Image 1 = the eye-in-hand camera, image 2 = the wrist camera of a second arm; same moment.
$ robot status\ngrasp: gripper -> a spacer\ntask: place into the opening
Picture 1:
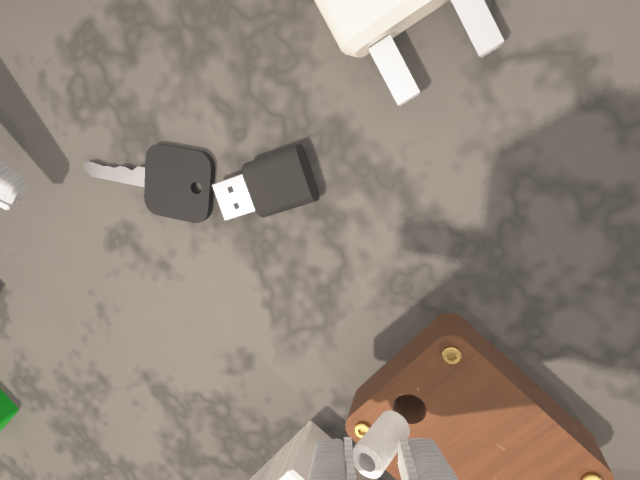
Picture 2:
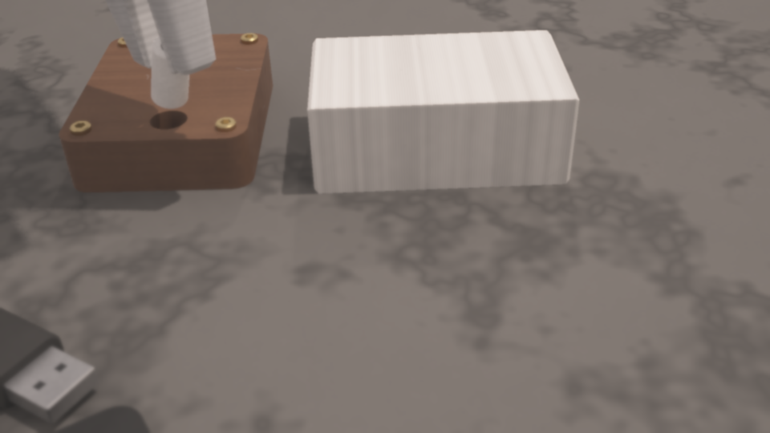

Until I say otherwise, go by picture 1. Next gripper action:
Tilt the spacer's back end 19.7° to the right and 2.7° toward the viewer, pivoting on its leading end. Shift the spacer 4 mm to the right. Then push it straight in.

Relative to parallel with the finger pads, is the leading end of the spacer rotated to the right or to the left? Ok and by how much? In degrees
34.8° right
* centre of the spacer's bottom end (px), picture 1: [394, 425]
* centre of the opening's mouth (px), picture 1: [409, 409]
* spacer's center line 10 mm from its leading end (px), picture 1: [377, 447]
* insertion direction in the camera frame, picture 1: [0.25, -0.24, 0.94]
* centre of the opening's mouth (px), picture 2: [168, 119]
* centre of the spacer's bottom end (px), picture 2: [169, 95]
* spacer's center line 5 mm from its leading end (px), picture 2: [170, 81]
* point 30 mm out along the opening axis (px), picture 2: [146, 10]
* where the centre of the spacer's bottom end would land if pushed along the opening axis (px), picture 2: [175, 124]
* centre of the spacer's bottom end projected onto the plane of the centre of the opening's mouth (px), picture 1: [397, 407]
